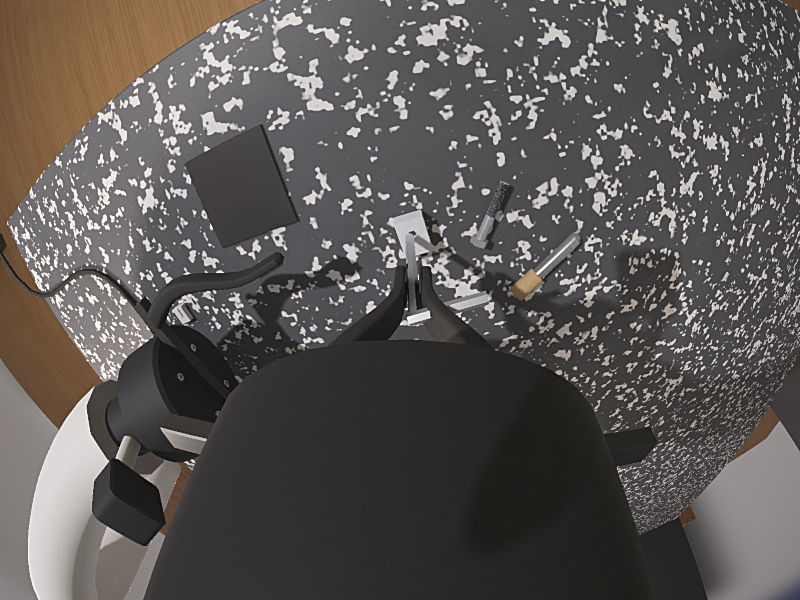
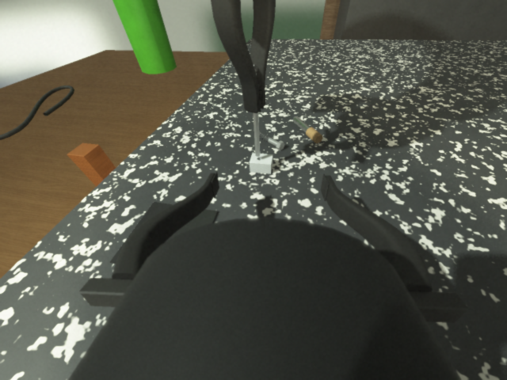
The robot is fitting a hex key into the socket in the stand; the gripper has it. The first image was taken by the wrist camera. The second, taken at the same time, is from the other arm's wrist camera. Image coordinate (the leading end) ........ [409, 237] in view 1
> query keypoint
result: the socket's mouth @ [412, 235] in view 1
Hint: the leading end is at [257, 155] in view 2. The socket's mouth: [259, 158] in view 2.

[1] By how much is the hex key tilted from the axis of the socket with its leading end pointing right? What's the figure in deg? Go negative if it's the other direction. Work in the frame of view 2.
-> 0

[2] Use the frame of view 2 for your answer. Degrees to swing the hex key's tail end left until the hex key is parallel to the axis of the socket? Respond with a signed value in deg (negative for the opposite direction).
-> 0

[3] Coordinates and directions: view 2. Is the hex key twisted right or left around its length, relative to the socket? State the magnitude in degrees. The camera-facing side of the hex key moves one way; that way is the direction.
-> Can't tell exactly from this view: probably between 22° left and 7° right. I'd look again from closer, or from another side.

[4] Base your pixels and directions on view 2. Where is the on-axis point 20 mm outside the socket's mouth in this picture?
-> [258, 141]

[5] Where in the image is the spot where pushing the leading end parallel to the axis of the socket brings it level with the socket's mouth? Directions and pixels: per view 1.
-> [409, 233]

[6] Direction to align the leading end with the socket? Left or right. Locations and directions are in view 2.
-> right

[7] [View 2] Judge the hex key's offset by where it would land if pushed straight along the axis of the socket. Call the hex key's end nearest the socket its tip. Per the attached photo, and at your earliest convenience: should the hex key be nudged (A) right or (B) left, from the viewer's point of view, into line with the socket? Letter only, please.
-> A

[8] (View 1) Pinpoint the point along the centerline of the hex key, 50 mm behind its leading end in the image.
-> [412, 283]

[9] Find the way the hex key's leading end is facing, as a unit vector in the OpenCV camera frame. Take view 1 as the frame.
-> [0.00, -0.54, 0.84]

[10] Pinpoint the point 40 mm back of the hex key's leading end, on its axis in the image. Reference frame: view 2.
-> [255, 116]

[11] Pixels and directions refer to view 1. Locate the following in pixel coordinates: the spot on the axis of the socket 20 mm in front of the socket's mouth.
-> [413, 249]

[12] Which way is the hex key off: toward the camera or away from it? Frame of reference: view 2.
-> Toward the camera, 1.3 mm.

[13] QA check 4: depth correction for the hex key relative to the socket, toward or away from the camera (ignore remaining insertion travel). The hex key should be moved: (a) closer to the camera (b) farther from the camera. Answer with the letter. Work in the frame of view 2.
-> b

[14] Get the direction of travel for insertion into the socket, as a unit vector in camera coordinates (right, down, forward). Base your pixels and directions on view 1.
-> [0.00, -0.54, 0.84]

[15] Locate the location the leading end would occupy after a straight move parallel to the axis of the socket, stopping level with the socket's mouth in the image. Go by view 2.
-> [258, 159]
